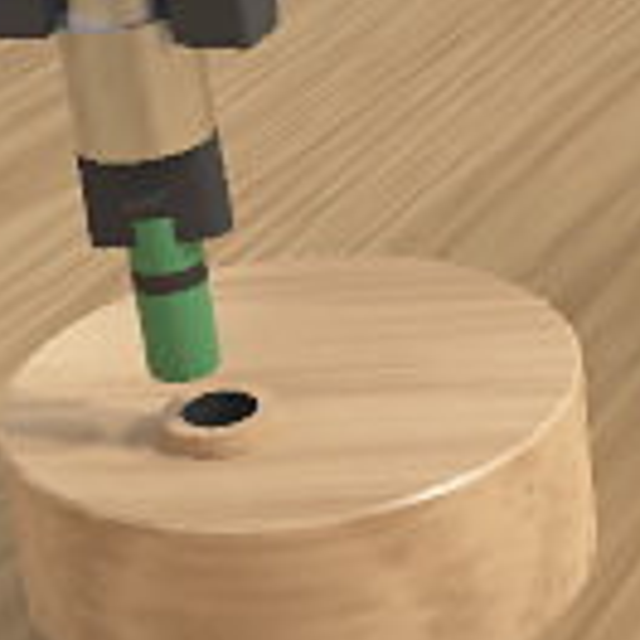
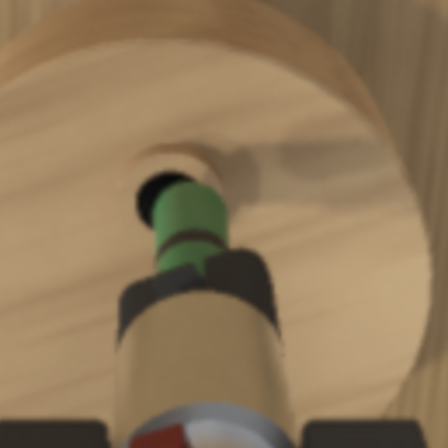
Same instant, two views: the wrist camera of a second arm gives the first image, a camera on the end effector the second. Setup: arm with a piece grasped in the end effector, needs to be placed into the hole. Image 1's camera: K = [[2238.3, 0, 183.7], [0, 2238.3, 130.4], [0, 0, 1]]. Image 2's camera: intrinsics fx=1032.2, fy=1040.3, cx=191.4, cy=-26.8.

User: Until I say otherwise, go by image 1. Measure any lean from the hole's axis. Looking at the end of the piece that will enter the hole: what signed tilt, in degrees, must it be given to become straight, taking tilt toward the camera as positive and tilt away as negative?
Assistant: -2°
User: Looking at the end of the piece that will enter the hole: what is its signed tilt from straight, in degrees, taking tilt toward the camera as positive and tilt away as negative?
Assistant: 2°
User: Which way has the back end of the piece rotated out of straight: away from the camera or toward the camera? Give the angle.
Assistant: Away from the camera, 2°
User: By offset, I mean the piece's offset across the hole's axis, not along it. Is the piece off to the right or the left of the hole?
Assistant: It's off to the left.
